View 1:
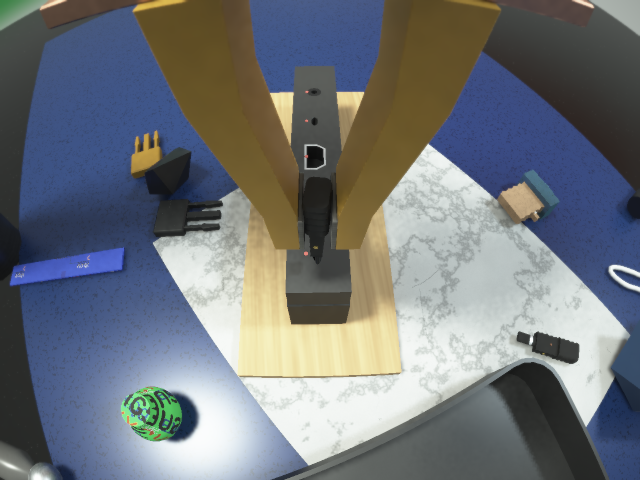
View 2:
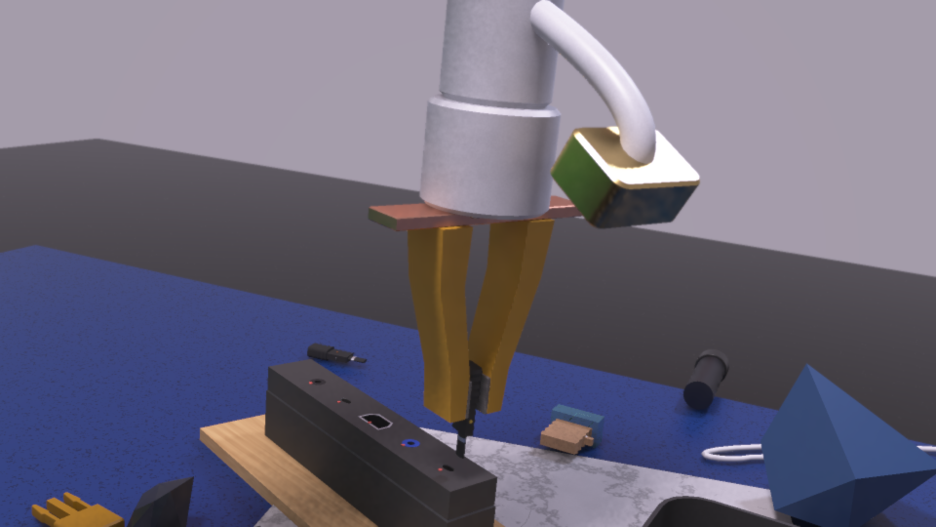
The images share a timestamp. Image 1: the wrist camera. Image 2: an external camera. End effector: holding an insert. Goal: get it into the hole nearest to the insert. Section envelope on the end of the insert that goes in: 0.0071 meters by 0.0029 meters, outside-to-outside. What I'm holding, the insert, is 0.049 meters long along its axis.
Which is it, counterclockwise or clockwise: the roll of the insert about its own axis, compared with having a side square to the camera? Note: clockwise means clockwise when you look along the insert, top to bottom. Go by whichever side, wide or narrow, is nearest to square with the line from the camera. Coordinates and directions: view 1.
clockwise
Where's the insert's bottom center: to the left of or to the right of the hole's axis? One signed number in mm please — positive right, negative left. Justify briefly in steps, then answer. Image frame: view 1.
Bottom at (318, 257), hole at (316, 253)
Gap along the axis ≈ 9.9 mm
Pushed straight in, it lands at (318, 267)
Its miss has a component of 1.7 px right
Scale that way ≈ 2.08 px/mm
Offset = 1.7 / 2.08 = 0.8 mm
=> 0.8
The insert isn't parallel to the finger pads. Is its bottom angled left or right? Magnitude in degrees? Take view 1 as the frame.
0 degrees
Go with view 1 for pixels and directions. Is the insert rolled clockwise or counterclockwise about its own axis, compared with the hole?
clockwise
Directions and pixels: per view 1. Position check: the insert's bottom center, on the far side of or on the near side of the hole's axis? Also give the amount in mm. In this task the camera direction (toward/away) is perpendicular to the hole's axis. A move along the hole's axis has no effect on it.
near side, 7.5 mm
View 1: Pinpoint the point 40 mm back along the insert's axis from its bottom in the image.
(317, 206)
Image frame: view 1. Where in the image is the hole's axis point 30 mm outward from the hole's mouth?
(316, 219)
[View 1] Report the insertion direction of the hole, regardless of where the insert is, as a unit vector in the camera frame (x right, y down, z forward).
[0.00, 0.51, 0.86]
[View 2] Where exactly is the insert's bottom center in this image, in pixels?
(460, 455)
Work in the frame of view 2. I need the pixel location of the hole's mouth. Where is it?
(448, 467)
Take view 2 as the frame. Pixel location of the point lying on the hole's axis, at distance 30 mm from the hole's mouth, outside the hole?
(453, 413)
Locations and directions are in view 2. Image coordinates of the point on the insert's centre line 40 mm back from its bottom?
(467, 381)
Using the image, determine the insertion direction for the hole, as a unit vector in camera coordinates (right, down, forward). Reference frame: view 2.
[-0.09, 0.96, 0.25]
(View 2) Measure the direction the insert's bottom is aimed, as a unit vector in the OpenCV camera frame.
[-0.09, 0.96, 0.27]
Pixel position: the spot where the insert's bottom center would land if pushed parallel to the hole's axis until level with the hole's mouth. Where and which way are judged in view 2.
(458, 473)
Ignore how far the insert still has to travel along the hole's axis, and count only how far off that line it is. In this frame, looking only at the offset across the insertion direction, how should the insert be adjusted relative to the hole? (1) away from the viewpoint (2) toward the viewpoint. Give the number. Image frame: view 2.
1
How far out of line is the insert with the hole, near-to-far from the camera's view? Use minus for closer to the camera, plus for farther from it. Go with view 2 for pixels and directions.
-5.2 mm
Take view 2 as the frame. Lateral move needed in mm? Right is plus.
-5.5 mm
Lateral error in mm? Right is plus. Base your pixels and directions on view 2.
5.5 mm
